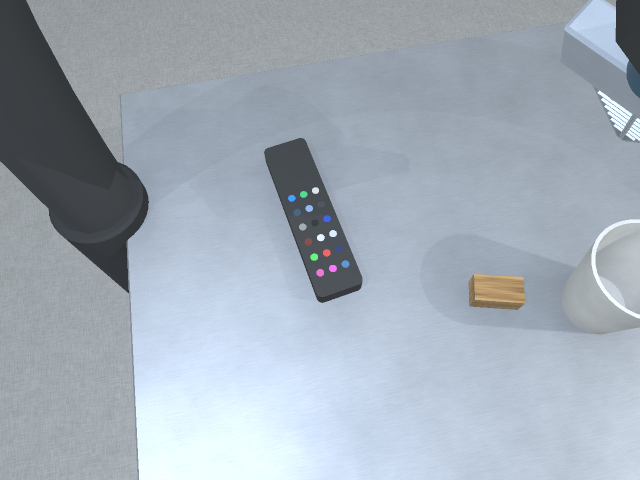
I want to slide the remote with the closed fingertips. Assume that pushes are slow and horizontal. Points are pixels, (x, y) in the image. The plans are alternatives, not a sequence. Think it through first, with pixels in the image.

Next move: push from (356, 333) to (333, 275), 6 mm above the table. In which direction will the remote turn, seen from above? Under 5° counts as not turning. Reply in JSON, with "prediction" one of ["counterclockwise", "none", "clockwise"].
Center of mass: (311, 216)
The line of the push goes through the center of mass.
That leaves almost no lever to turn it.
Answer: {"prediction": "none"}

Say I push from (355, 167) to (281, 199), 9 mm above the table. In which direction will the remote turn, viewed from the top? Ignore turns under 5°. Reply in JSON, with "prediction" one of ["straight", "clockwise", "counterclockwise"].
Center of mass: (311, 216)
Looking along the push, its line passes 29 mm right of the center of mass.
Pushing on the right turns it counterclockwise.
Answer: {"prediction": "counterclockwise"}

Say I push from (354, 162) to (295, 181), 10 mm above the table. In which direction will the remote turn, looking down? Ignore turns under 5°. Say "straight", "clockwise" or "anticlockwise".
Center of mass: (311, 216)
Looking along the push, its line passes 40 mm right of the center of mass.
Pushing on the right turns it counterclockwise.
Answer: anticlockwise

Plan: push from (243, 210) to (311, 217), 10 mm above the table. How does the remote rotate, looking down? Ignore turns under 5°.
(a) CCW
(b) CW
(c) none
Center of mass: (311, 216)
Looking along the push, its line passes 2 mm right of the center of mass.
That leaves almost no lever to turn it.
Answer: c

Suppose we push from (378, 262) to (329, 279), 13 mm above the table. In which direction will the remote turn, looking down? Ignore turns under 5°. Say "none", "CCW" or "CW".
Center of mass: (311, 216)
Looking along the push, its line passes 67 mm left of the center of mass.
Pushing on the left turns it clockwise.
Answer: CW

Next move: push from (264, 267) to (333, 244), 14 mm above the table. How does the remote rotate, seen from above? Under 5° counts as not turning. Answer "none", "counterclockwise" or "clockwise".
Center of mass: (311, 216)
Looking along the push, its line passes 37 mm right of the center of mass.
Pushing on the right turns it counterclockwise.
Answer: counterclockwise

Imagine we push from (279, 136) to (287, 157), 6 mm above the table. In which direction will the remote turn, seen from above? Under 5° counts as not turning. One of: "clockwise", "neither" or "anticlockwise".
Center of mass: (311, 216)
The line of the push goes through the center of mass.
That leaves almost no lever to turn it.
Answer: neither
